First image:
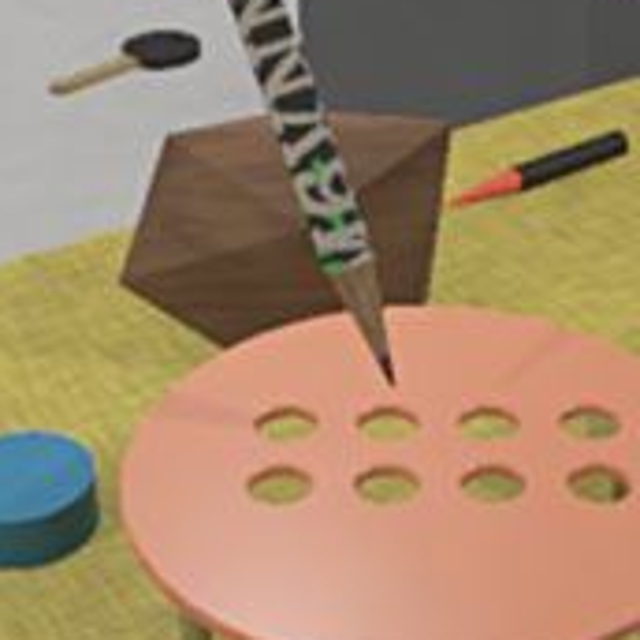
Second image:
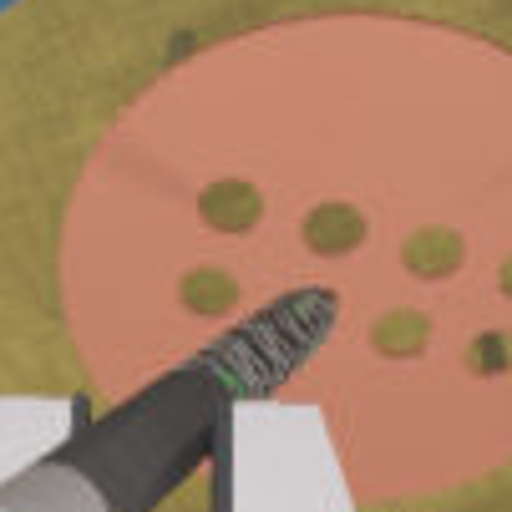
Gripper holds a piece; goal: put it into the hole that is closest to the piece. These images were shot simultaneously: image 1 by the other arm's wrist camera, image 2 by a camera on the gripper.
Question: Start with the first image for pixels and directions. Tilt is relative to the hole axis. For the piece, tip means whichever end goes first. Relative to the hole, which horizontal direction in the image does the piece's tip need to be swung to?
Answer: Left

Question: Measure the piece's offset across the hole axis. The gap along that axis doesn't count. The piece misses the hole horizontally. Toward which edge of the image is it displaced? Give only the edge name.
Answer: right

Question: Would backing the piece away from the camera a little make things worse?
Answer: No

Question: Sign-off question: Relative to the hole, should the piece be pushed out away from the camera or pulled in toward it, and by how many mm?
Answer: Out away from the camera, 5.0 mm

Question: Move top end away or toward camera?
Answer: toward

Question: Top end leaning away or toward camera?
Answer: away
